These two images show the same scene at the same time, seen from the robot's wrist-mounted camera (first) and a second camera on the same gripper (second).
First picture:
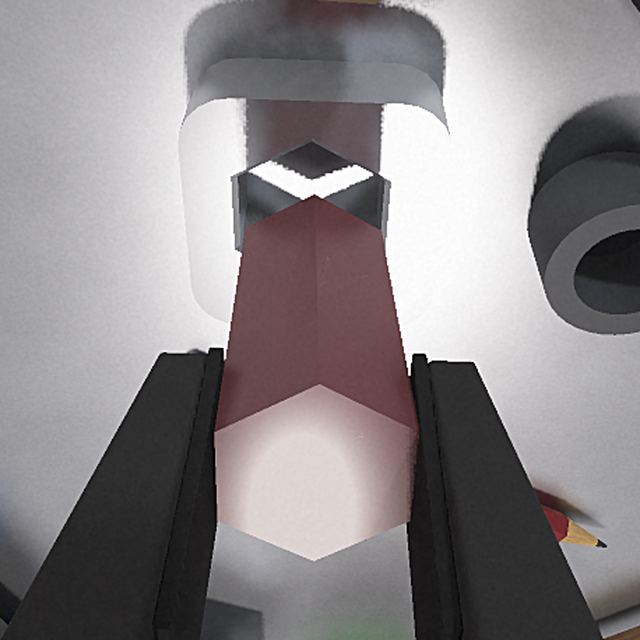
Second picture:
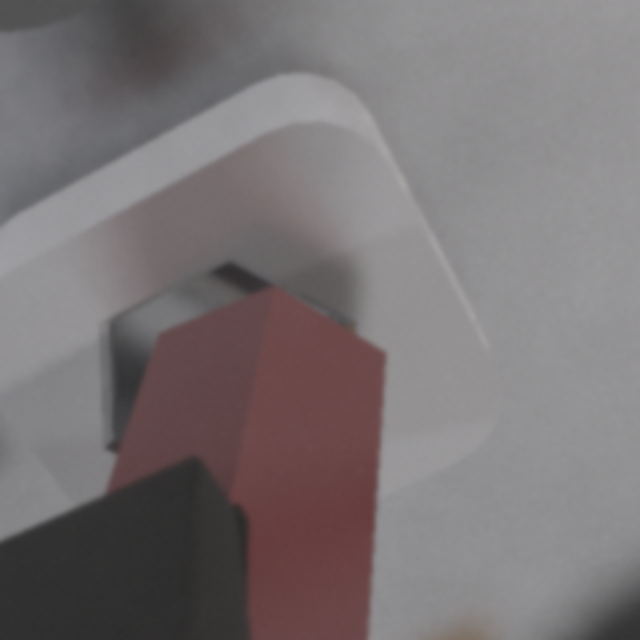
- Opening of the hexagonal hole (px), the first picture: (310, 216)
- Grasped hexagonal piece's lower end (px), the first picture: (312, 264)
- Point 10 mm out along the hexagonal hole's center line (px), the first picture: (308, 252)
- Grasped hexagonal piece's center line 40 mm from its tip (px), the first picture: (315, 421)
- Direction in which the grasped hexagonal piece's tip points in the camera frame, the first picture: [-0.05, -0.44, 0.90]
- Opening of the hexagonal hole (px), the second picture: (227, 386)
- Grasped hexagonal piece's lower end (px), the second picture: (269, 396)
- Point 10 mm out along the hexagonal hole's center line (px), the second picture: (231, 438)
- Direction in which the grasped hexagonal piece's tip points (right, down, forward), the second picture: [0.11, -0.55, 0.83]
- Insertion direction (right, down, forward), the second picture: [-0.07, -0.50, 0.86]
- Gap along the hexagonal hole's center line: 7.0 mm
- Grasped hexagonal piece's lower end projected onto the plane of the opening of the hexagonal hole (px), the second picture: (264, 361)
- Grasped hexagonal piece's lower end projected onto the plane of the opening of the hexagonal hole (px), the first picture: (313, 239)
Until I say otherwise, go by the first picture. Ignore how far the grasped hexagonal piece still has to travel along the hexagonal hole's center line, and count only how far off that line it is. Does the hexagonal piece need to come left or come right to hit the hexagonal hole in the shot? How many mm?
Left, 0.8 mm
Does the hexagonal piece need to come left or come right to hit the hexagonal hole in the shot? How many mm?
Left, 0.8 mm
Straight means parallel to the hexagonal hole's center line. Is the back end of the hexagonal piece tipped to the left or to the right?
right
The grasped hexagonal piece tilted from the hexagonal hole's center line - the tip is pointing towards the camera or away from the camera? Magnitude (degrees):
Away, 10°
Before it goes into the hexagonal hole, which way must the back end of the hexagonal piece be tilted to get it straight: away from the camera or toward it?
The back end must be tilted 10° away from the camera.
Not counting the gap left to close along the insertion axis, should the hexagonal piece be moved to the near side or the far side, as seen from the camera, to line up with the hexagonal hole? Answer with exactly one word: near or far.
near
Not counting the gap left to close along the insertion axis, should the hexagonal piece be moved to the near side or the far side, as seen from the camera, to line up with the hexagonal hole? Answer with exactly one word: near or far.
near
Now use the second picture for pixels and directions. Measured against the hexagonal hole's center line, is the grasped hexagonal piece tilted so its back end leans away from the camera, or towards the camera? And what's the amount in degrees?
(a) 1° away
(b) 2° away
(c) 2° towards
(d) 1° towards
b
